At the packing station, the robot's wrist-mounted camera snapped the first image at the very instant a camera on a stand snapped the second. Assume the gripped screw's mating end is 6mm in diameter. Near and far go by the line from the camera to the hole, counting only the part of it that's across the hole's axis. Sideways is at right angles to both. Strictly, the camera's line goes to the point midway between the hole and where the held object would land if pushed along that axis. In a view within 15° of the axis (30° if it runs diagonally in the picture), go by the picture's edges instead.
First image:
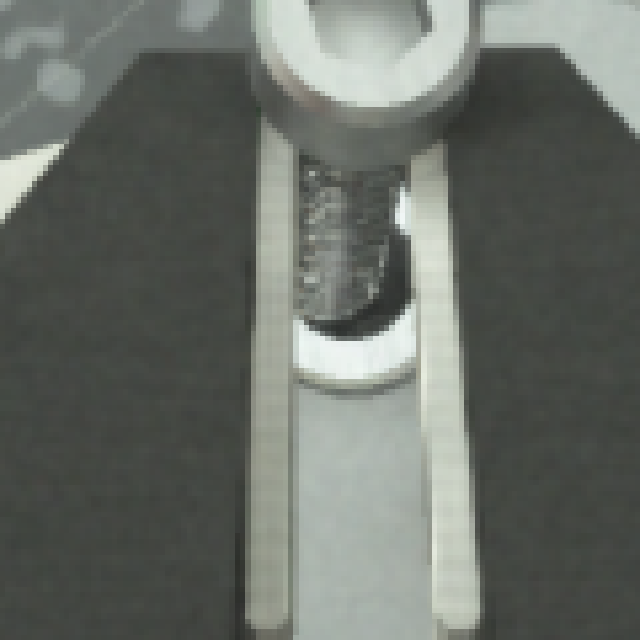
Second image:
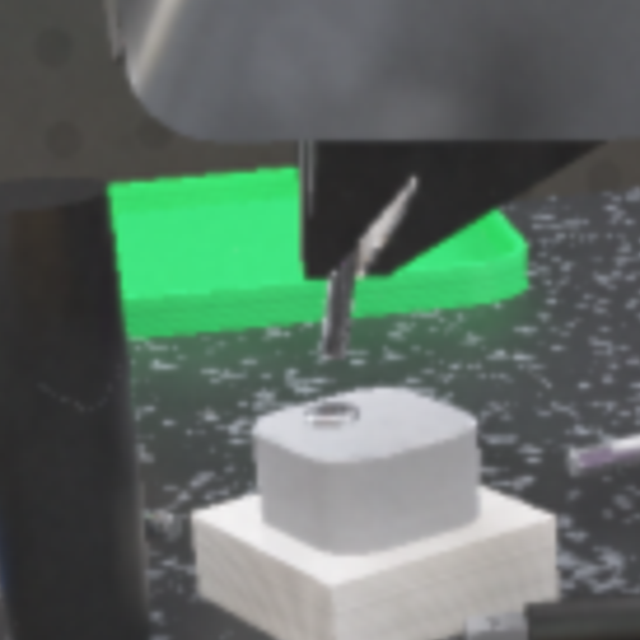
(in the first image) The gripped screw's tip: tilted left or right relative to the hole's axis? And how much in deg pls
10° left

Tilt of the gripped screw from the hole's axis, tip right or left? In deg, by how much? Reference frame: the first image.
10° left

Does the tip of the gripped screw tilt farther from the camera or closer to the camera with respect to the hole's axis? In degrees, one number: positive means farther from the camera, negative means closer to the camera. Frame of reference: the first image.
5

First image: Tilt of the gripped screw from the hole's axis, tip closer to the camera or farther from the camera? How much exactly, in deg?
5° farther

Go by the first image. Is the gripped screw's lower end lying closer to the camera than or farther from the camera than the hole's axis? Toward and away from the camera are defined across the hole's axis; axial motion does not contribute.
Closer
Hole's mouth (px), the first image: (350, 273)
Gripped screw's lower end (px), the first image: (322, 262)
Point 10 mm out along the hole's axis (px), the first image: (324, 208)
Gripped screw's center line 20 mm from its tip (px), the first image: (350, 112)
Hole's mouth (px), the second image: (330, 409)
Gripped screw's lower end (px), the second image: (333, 356)
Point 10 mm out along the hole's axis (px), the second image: (327, 363)
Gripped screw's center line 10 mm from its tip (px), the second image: (338, 308)
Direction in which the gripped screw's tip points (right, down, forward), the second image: [-0.12, 0.95, 0.28]
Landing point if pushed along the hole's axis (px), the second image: (337, 414)
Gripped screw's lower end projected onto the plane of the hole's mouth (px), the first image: (355, 341)
